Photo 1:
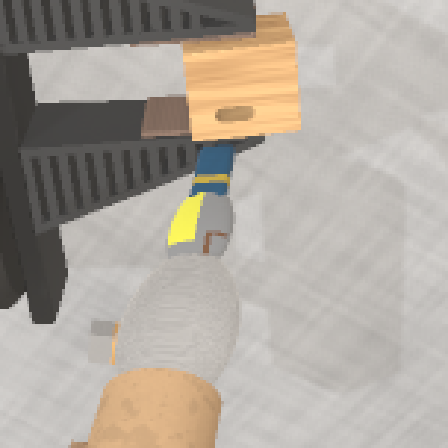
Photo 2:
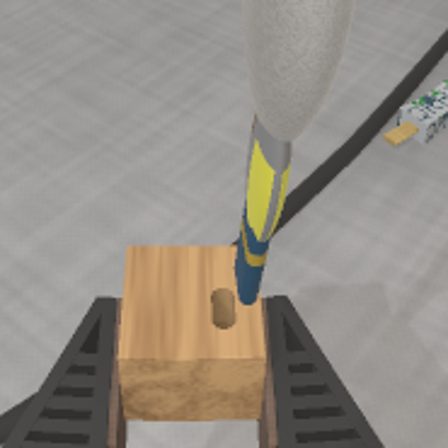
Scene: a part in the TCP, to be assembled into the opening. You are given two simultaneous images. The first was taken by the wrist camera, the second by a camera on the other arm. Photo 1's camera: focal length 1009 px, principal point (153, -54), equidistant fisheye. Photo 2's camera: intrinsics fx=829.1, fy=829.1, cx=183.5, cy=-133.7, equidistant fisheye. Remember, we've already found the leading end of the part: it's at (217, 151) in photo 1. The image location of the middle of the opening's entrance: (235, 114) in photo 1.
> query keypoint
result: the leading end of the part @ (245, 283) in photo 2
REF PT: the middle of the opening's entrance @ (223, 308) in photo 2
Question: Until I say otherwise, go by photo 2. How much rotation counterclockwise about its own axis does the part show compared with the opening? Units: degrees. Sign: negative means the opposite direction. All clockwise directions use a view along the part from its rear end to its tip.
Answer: 5

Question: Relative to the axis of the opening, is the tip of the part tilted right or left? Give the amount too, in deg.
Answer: 4° left

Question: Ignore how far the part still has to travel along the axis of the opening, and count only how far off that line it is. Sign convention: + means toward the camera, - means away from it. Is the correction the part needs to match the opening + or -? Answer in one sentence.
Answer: The correction is -.

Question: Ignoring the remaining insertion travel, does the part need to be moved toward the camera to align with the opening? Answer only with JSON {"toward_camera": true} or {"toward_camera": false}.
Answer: {"toward_camera": false}

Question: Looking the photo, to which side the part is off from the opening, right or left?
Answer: Right

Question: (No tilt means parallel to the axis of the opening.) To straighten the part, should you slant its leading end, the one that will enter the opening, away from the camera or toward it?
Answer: toward

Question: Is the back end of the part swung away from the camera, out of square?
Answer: No
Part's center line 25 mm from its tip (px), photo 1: (201, 225)
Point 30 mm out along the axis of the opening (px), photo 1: (247, 187)
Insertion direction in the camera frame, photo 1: [0.00, -0.31, 0.95]
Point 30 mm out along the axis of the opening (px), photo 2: (227, 157)
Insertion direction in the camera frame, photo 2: [0.01, 0.95, 0.32]
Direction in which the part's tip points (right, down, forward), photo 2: [-0.05, 0.87, 0.49]
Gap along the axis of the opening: 10.6 mm
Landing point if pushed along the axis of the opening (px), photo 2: (242, 330)
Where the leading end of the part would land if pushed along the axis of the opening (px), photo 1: (214, 127)
